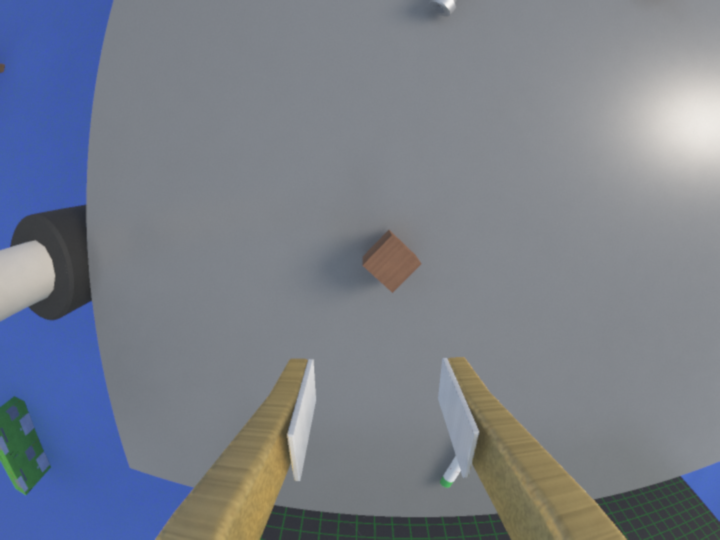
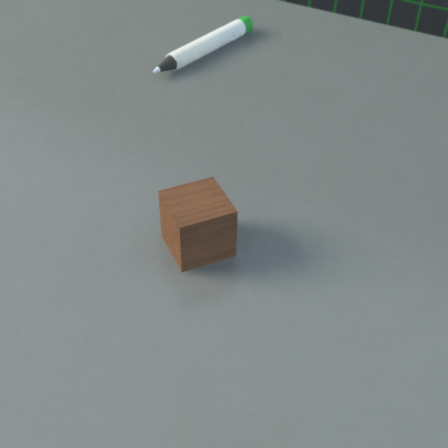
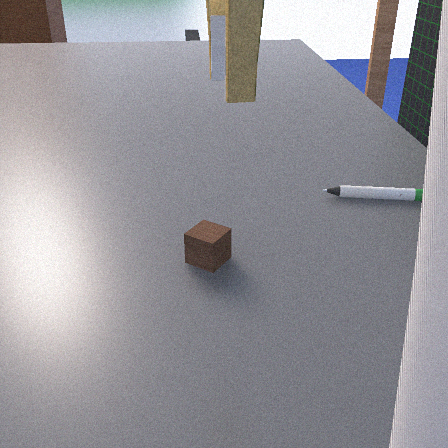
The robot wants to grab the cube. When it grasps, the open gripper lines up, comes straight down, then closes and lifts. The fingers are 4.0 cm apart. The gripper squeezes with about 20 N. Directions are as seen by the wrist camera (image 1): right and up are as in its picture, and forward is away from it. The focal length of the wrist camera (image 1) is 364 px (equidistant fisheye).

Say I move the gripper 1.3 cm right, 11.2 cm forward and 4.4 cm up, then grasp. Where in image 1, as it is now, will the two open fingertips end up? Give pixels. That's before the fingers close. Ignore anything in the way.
[357, 255] and [422, 255]

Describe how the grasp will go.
It's held firmly, and lifts cleanly.

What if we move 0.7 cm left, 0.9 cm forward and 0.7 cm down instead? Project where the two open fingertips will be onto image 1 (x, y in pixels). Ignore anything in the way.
[298, 389] and [413, 390]

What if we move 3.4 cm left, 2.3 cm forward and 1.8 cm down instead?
[238, 400] and [337, 405]

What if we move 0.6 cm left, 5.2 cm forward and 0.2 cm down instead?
[314, 350] and [402, 350]

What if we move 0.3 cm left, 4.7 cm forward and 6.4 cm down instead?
[324, 472] and [405, 472]
